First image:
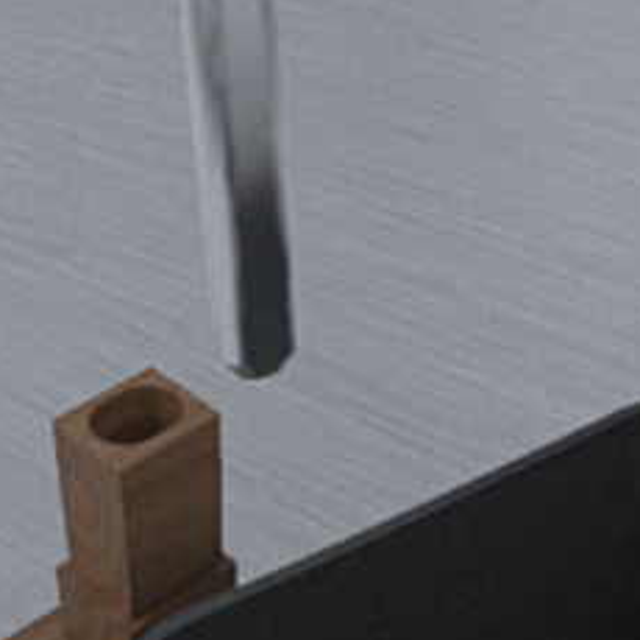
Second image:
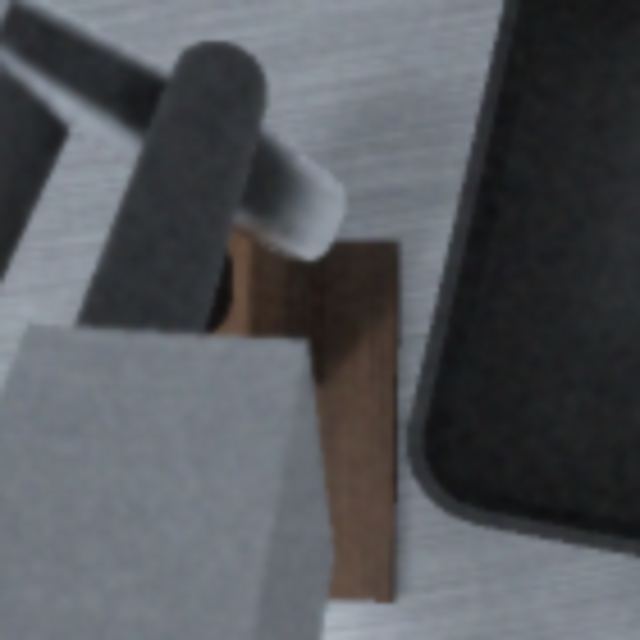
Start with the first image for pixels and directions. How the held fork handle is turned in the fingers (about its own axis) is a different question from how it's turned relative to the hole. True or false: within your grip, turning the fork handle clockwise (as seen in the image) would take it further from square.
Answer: True
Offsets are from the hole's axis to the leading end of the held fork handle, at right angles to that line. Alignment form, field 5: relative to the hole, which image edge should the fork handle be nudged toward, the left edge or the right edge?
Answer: Left edge
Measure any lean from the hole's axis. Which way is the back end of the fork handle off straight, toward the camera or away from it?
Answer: Away from the camera, by 4°.
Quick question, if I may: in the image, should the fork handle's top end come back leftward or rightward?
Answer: It should come back 4° rightward.
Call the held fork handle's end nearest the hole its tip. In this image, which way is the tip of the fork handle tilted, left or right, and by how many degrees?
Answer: Right, 4 degrees
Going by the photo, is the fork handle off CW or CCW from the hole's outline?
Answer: It's off 21° CW.
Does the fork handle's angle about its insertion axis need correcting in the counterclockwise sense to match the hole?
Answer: Yes.
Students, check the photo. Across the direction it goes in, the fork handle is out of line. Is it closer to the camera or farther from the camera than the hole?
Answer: Closer
